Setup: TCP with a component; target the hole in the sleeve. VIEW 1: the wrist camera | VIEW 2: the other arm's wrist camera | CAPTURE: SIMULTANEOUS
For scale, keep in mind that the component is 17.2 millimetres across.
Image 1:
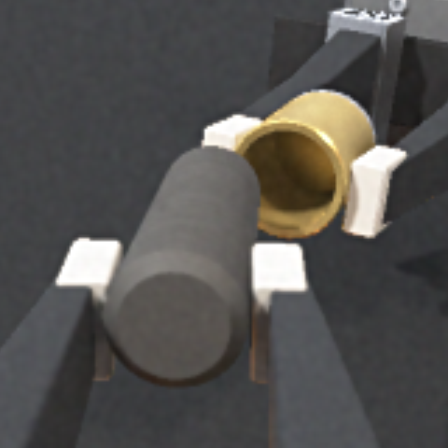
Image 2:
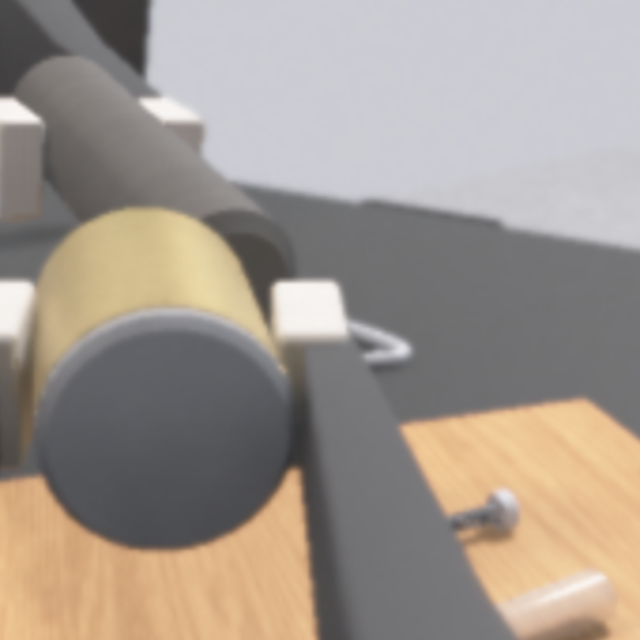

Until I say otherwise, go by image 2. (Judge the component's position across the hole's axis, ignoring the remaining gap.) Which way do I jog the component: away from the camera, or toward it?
toward
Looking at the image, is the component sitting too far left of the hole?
No
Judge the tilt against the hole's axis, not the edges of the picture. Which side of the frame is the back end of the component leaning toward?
Left
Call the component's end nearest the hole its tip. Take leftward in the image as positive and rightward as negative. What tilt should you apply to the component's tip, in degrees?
13°
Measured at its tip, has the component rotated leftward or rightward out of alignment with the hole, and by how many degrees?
Rightward, 13°
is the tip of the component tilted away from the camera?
yes
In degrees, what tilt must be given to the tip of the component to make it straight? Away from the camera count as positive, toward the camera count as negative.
-8°
